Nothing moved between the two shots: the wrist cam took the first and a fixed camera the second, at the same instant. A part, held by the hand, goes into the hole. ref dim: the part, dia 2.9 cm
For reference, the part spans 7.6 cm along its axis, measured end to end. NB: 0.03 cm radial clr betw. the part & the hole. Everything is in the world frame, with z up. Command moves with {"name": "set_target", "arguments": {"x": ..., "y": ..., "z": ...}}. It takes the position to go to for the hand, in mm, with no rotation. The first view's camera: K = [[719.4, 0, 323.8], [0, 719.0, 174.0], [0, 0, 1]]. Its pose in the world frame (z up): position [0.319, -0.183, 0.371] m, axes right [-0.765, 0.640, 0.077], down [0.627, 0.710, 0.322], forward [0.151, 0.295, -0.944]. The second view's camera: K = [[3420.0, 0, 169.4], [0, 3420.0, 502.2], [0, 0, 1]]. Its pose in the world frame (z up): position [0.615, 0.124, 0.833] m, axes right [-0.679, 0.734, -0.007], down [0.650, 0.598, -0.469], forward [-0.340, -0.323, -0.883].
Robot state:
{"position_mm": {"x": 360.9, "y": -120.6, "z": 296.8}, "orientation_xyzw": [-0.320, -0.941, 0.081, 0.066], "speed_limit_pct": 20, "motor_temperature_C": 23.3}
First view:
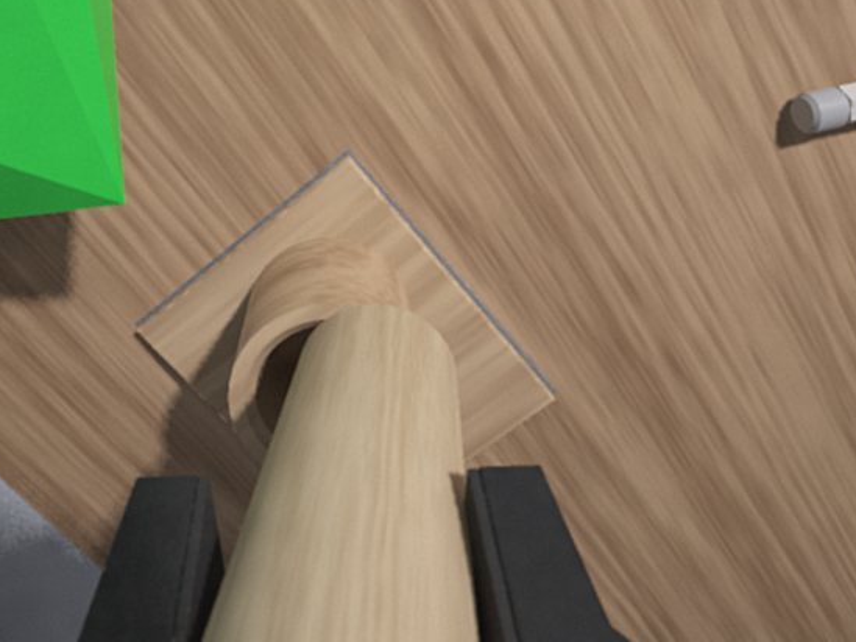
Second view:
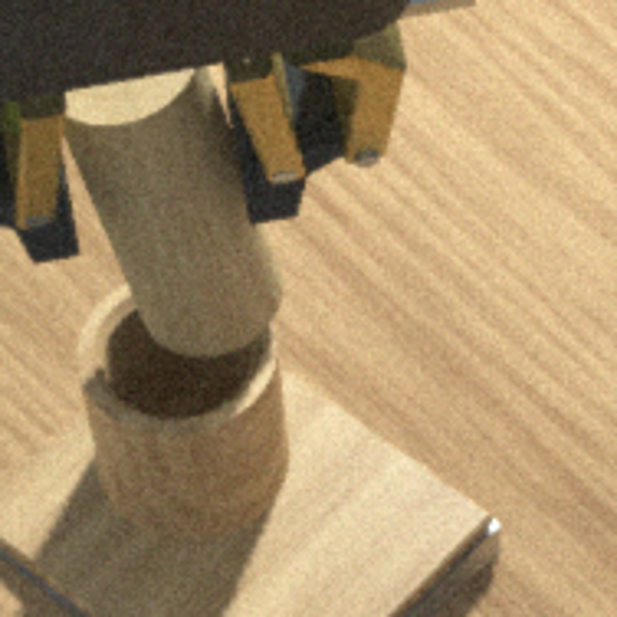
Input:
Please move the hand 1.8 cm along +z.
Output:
{"name": "set_target", "arguments": {"x": 360.9, "y": -120.6, "z": 314.8}}
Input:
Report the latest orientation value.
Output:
[-0.320, -0.941, 0.081, 0.066]
